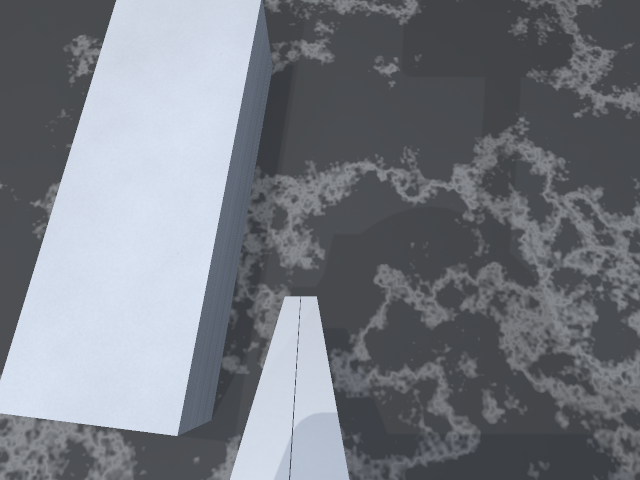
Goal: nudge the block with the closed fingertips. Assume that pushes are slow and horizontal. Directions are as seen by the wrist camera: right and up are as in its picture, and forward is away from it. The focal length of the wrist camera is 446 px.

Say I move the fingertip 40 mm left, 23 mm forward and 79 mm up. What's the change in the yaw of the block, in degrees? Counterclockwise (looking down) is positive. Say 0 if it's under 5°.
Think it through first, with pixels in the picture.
The push goes from (301, 310) to (193, 84).
In the picture, it goes mostly up.
The center of mass is at (166, 197). Projected to the push's height, it's at (151, 180).
The push's line passes right of the center of mass.
Pushing up, right of the center of mass, turns it counterclockwise.
Answer: 10
